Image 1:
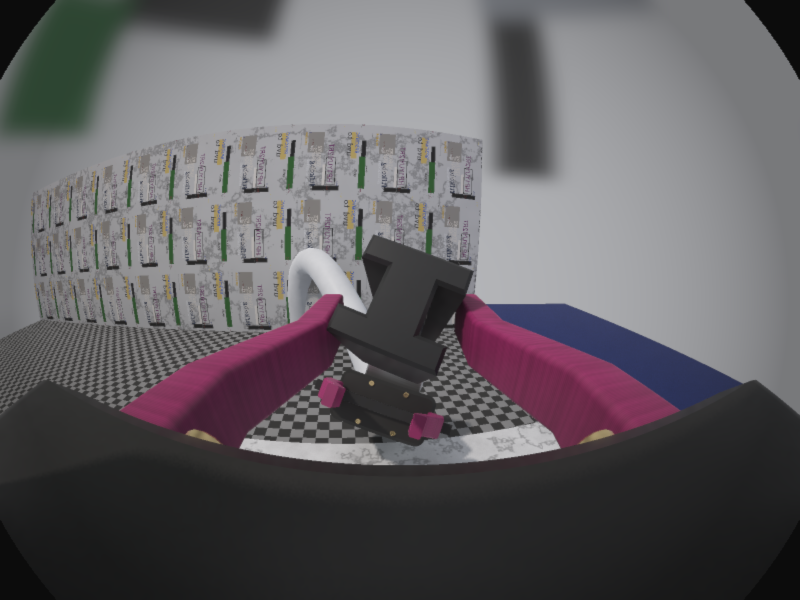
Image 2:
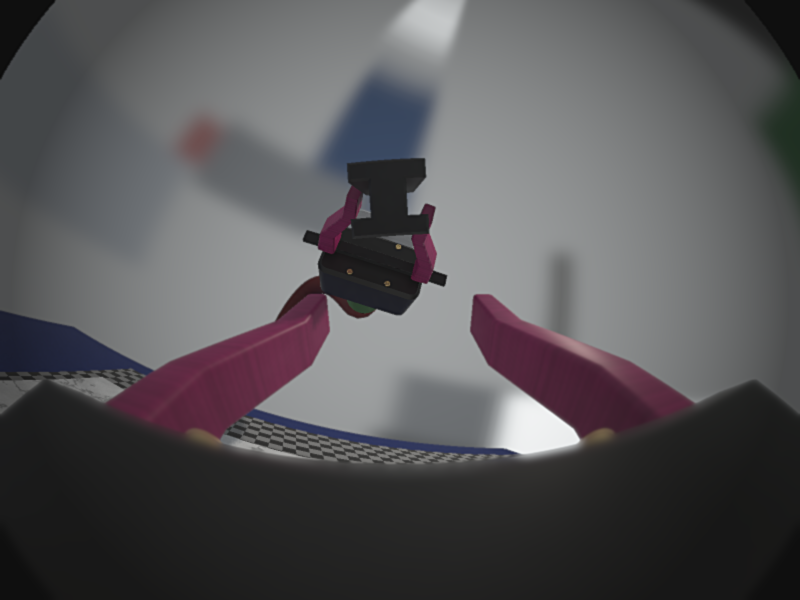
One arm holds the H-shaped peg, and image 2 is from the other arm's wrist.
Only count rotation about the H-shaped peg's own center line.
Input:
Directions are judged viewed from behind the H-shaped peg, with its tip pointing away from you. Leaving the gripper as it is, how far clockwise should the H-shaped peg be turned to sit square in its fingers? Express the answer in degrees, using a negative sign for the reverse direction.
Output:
-22
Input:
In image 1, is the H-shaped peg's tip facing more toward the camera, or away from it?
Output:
Away
